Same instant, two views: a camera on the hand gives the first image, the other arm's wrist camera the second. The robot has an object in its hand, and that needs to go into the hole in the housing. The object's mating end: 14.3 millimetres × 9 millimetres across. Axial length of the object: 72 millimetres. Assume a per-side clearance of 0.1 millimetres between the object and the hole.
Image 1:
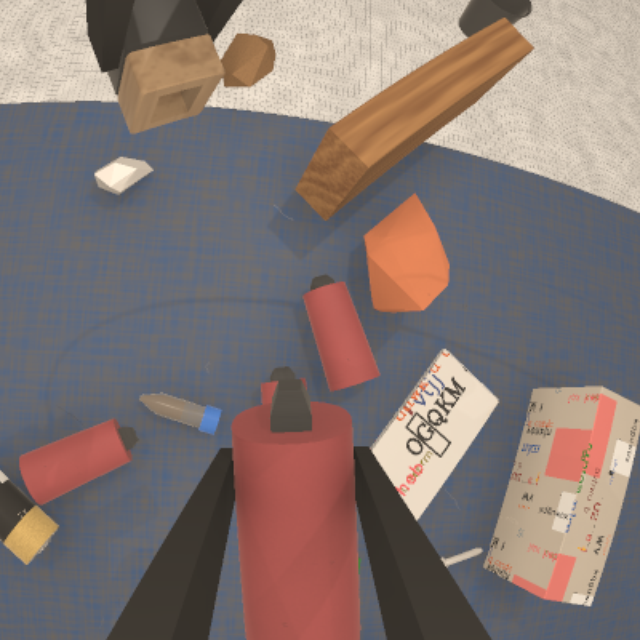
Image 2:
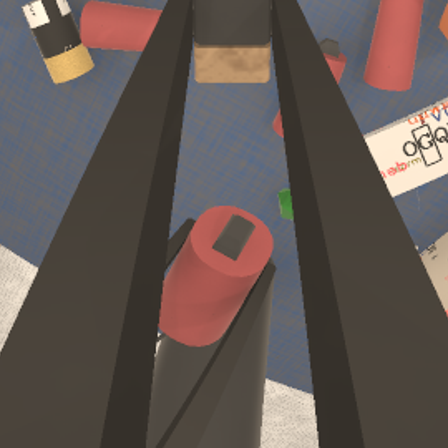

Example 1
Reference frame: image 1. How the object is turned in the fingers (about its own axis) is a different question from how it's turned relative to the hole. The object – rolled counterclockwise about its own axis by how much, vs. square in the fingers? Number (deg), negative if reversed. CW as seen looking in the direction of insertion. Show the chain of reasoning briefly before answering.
Across its tip, its midline runs from [278, 385] to [301, 384]
Square in the fingers, that would run from [278, 385] to [301, 384]
So it's rolled about 0°
Answer: 0
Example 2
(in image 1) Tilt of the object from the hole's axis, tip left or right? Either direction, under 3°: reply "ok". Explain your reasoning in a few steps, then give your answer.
Tip at [289, 384]
50 mm back along its center line: [299, 567]
If it were straight, that would be at [358, 560]
The difference has a component of 57.5 px left
At about 3.81 px/mm, that's 57.5 / 3.81 = 15.1 mm
Its rear end leans asin(15.1 / 50) = 18° that way, so its tip points right
Answer: Right
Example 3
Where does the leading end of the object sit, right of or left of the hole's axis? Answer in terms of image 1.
Right
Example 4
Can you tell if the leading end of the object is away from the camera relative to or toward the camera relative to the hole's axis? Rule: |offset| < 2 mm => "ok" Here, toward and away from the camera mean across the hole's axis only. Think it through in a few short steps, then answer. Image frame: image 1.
Image 1: tip at [289, 384], hole at [174, 104]
Image 2: tip at [239, 227], hole at [232, 59]
Let g be the gap along the axis, d the offset away from image 1's camera, and s the offset to the right in image 1
s ≈ 1.1 mm
In image 1 it looks 64.4 mm out along the axis: 0.94 g + 0.33 d = 64.4
In image 2 it looks 55.6 mm out along the axis: 0.86 g - 0.48 d + 0.16 s = 55.6
Solving: g = 66.9 mm, d = 4.5 mm
Answer: Away
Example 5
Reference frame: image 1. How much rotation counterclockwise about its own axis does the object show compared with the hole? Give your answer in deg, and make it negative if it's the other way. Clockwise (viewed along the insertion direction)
24
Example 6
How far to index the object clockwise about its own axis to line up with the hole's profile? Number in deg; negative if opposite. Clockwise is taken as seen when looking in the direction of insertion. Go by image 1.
24
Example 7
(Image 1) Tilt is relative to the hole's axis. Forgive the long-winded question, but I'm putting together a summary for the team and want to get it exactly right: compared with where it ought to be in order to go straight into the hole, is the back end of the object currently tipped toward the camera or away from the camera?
Away
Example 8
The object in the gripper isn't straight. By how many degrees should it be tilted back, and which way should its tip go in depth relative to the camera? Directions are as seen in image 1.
4°, tip away from the camera
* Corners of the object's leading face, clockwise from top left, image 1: [278, 380], [301, 379], [301, 389], [277, 390]
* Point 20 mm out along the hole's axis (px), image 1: [207, 187]
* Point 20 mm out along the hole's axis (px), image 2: [232, 122]
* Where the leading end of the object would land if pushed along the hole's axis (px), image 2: [241, 51]
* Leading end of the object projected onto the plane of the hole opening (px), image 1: [182, 109]
